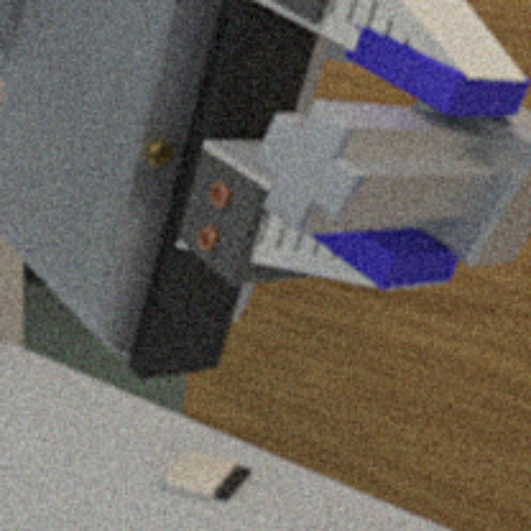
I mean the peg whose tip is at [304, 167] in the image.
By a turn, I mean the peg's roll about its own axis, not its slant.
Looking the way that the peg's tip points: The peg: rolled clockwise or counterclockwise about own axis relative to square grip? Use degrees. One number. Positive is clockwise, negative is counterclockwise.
-6

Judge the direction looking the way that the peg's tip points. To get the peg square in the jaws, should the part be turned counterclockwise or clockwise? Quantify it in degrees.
6° clockwise

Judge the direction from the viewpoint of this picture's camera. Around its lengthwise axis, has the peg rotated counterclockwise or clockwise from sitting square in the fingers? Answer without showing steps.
clockwise
